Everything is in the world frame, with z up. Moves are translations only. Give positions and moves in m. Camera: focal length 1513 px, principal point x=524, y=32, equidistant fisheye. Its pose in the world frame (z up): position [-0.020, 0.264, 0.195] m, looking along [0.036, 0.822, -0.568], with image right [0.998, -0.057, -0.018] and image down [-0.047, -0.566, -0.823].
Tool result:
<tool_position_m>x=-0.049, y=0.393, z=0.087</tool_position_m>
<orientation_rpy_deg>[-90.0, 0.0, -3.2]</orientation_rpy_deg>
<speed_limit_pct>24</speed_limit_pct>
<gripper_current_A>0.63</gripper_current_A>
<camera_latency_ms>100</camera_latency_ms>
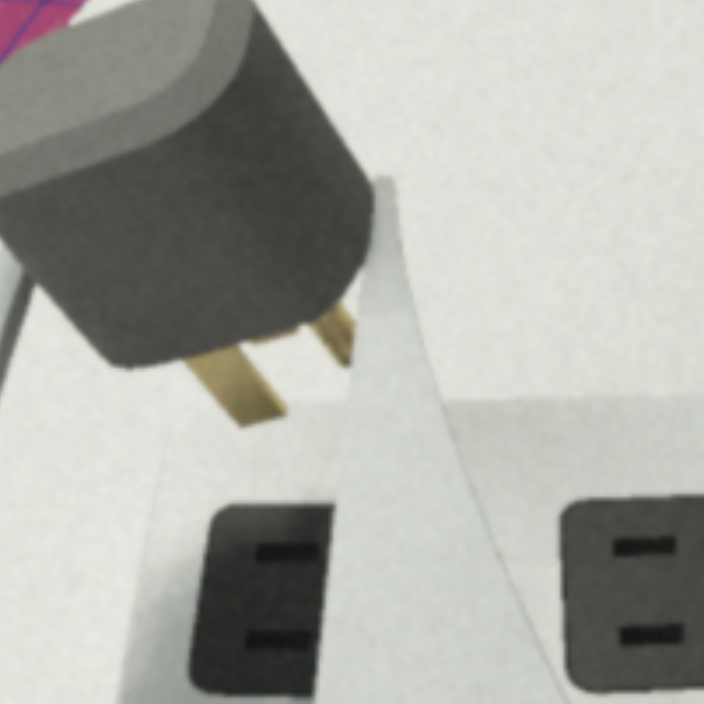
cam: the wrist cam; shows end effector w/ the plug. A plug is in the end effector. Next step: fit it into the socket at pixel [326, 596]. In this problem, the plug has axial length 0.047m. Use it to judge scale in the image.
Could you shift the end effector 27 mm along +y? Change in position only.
x=0.000, y=0.027, z=0.000
